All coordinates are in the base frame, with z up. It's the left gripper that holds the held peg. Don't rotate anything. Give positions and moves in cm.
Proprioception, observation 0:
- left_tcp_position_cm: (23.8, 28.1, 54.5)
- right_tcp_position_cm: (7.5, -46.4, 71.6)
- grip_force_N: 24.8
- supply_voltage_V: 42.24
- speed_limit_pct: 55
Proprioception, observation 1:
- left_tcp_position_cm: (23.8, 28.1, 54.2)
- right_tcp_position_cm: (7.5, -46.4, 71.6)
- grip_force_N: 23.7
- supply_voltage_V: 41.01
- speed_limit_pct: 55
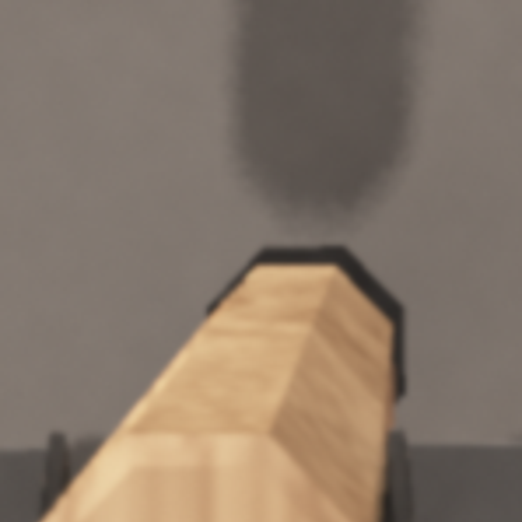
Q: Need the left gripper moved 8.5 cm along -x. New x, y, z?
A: (15.3, 28.1, 54.2)
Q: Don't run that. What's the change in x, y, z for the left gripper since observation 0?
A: (0.0, 0.0, -0.3)
